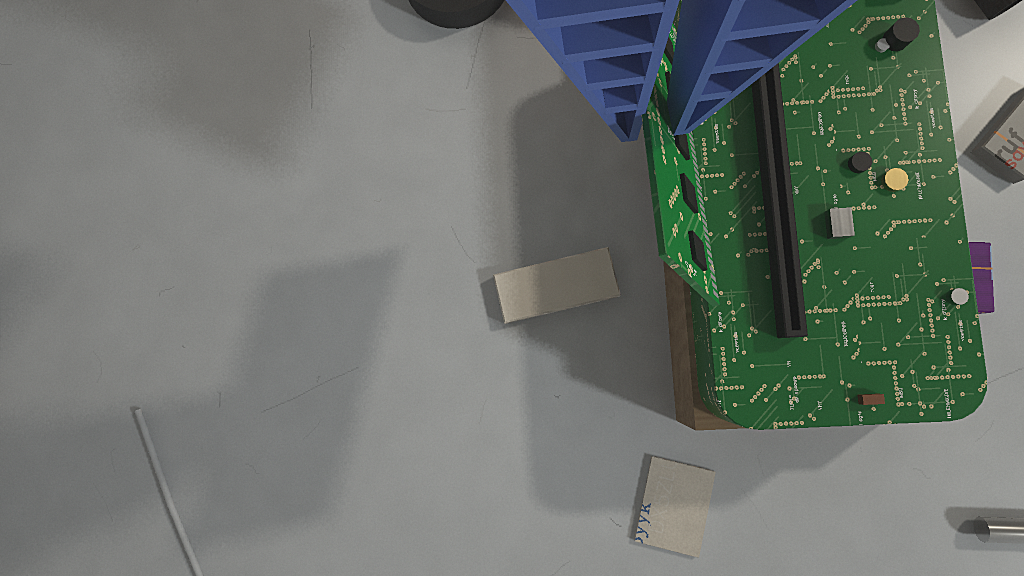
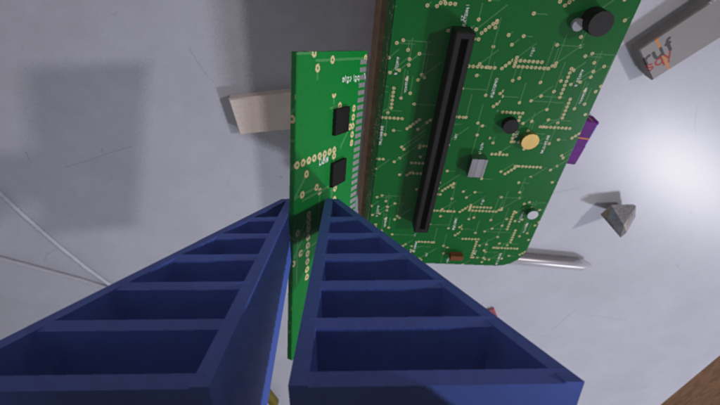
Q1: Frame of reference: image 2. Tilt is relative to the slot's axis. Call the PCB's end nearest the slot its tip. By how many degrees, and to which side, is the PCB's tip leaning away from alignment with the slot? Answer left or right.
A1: 24 degrees, right

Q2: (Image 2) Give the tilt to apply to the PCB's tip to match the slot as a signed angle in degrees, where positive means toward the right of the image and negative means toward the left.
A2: -24°

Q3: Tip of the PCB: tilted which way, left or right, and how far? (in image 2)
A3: 24° to the right

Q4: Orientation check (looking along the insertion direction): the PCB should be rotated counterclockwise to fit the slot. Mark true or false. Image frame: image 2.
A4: False

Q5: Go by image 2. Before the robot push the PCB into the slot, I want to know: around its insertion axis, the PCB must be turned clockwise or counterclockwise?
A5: Clockwise

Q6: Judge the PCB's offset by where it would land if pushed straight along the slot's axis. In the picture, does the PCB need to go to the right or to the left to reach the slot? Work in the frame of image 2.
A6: It needs to go to the right.

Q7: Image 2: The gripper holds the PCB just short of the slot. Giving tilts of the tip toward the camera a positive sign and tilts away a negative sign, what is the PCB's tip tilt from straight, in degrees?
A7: -24°

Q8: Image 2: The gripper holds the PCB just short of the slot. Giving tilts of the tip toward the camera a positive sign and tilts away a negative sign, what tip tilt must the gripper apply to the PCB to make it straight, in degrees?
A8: +24°

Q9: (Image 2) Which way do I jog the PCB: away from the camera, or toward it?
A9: away
